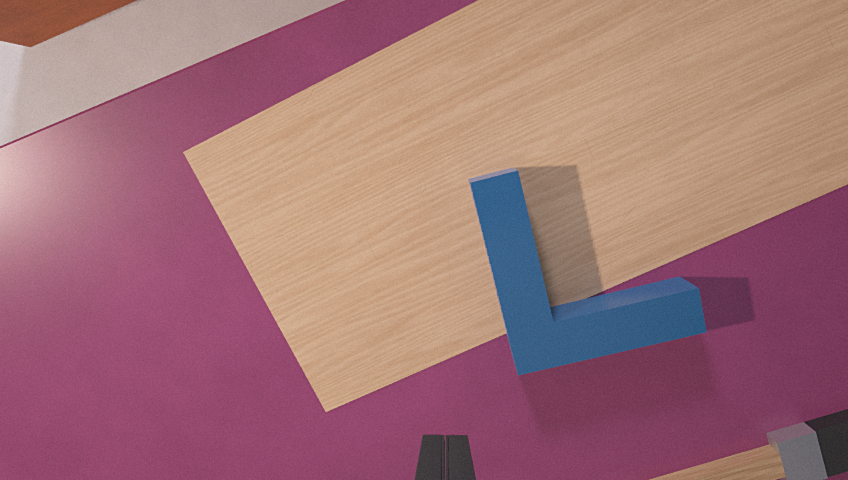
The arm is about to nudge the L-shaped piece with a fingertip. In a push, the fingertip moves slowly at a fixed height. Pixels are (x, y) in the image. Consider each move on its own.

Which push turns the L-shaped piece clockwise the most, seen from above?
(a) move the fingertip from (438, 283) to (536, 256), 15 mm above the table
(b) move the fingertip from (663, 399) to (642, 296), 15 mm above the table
(a)

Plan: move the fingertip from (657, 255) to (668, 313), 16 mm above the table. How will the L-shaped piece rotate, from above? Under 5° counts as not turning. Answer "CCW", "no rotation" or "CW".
CW

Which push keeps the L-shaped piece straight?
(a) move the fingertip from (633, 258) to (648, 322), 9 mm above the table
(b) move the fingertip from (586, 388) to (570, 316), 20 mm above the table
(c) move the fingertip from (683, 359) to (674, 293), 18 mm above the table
(b)

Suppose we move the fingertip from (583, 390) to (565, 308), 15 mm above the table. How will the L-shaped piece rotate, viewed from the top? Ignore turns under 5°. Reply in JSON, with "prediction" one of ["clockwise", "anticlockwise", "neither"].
{"prediction": "neither"}
